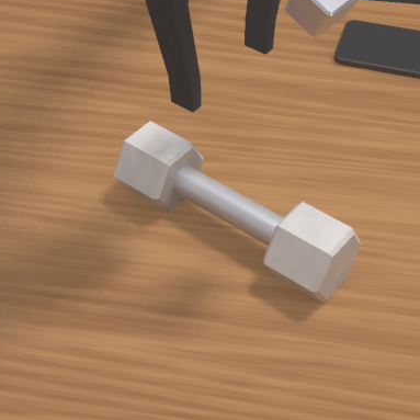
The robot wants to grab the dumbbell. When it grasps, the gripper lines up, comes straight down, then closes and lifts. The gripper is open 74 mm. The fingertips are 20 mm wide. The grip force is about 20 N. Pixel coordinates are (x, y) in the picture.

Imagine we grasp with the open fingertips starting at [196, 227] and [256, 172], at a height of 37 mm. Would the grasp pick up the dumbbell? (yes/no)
no
